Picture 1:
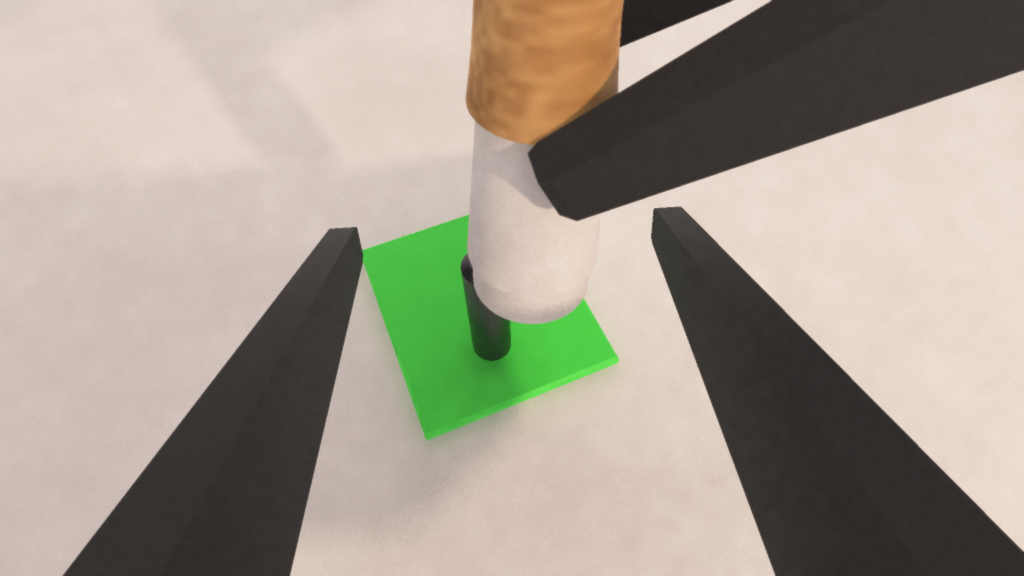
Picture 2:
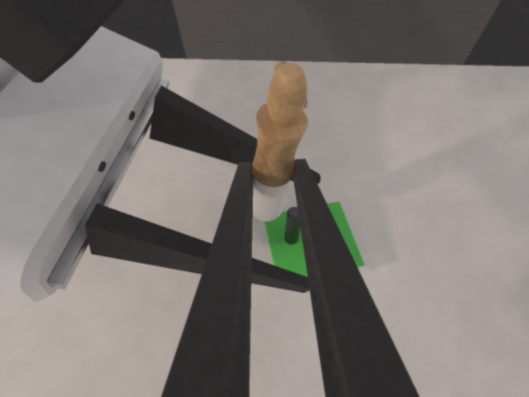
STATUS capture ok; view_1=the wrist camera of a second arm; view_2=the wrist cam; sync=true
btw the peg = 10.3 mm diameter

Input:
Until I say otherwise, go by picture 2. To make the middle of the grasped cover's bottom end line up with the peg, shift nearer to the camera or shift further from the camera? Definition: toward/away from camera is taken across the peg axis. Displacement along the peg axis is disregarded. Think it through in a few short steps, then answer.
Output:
Picture 2: leading end at [265, 205], peg at [294, 212]
Picture 1: leading end at [530, 278], peg at [483, 261]
Let g be the gap along the axis, d the offset away from picture 2's camera, and s the offset to the right in picture 2
s ≈ -17.7 mm
In picture 2 it looks 1.3 mm out along the axis: 0.51 g + 0.86 d + 0.08 s = 1.3
In picture 1 it looks 7.8 mm across the axis (right is positive): -1.0 d - 0.02 s = 7.8
Solving: g = 17.9 mm, d = -7.4 mm
=> Further
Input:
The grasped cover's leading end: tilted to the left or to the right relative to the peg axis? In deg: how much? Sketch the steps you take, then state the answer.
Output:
Leading end at [265, 205]
50 mm back along its center line: [276, 149]
If it were straight, that would be at [263, 144]
The difference has a component of 12.8 px to the right
At about 2.36 px/mm, that's 12.8 / 2.36 = 5.4 mm
Its top leans asin(5.4 / 50) = 6° that way, so its leading end points to the left
=> 6° left
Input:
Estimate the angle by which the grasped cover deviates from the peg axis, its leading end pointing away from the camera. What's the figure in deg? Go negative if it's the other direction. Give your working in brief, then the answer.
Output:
Leading end at [265, 205]
50 mm back along its center line: [276, 149]
If it were straight, that would be at [263, 144]
The difference has a component of 4.2 px nearer to the camera
At about 1.77 px/mm, that's 4.2 / 1.77 = 2.4 mm
Its top leans asin(2.4 / 50) = 3° that way, so its leading end points further from the camera
=> 3
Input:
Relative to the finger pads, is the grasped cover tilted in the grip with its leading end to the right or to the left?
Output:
Left
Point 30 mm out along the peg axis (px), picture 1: [473, 160]
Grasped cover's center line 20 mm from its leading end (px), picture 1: [535, 191]
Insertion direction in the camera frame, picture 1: [0.02, 0.54, 0.84]
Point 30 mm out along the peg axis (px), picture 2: [298, 184]
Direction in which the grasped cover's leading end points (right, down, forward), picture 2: [-0.12, 0.50, 0.86]
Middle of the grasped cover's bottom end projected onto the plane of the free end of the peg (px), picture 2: [265, 220]
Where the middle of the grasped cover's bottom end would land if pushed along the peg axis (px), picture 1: [529, 329]
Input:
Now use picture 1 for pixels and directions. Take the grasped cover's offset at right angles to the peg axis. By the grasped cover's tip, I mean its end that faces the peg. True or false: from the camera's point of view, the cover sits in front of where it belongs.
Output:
True
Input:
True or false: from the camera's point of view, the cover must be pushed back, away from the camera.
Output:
True
